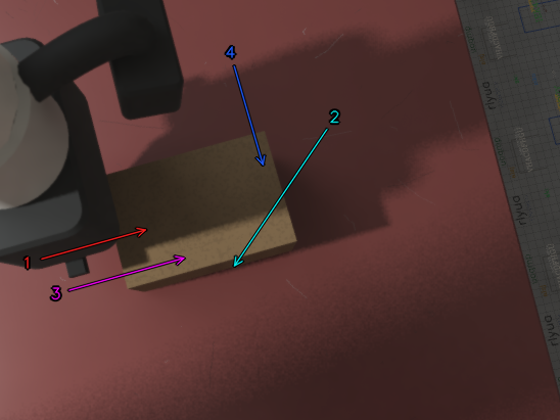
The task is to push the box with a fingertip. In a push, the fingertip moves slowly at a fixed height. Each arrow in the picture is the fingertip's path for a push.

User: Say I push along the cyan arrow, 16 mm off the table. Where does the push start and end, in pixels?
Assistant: From (327, 129) to (234, 265)

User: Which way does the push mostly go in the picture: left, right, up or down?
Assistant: down

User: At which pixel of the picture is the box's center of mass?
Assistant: (201, 215)

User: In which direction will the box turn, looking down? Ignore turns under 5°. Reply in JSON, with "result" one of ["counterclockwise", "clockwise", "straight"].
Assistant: {"result": "clockwise"}
